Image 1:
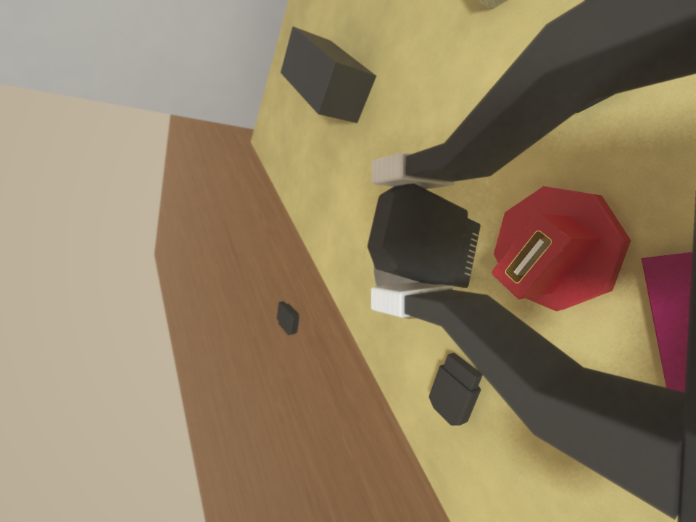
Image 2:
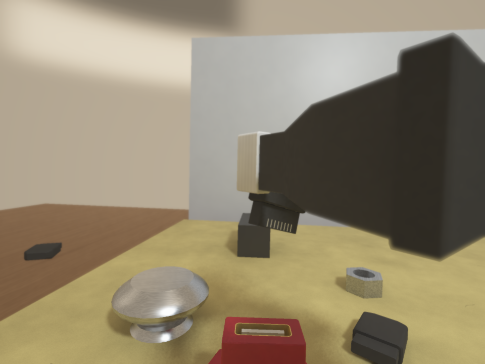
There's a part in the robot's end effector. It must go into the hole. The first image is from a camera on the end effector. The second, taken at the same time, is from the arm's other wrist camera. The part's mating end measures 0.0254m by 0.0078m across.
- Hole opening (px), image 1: (527, 257)
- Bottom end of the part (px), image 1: (466, 255)
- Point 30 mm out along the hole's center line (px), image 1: (489, 260)
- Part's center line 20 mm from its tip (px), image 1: (431, 241)
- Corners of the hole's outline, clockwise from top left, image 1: (537, 230), (552, 241), (517, 283), (504, 272)
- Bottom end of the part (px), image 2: (272, 229)
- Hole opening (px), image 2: (262, 329)
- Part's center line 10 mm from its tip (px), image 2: (277, 208)
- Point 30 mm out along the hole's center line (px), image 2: (264, 267)
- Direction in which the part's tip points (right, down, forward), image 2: [-0.22, 0.96, -0.16]
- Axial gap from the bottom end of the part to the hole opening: 48.5 mm
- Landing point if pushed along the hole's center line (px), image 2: (269, 329)
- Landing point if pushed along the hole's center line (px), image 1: (531, 252)

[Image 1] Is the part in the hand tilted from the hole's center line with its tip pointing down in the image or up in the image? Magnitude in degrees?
16° down

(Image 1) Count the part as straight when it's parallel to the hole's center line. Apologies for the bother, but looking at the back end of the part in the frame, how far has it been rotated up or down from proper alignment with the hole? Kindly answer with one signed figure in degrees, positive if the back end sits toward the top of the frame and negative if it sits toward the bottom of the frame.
+16°

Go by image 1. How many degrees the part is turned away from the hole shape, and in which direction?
37° counterclockwise

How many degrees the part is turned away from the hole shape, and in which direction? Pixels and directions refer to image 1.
37° counterclockwise

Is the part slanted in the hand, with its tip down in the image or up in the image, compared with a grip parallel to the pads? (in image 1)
Down

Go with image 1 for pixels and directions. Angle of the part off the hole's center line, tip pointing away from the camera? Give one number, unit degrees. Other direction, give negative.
-1

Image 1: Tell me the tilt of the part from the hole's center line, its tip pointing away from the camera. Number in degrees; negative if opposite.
-1

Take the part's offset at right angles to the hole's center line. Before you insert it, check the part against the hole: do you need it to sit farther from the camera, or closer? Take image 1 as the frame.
Farther

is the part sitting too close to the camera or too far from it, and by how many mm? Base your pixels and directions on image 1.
too close to the camera, 2.3 mm
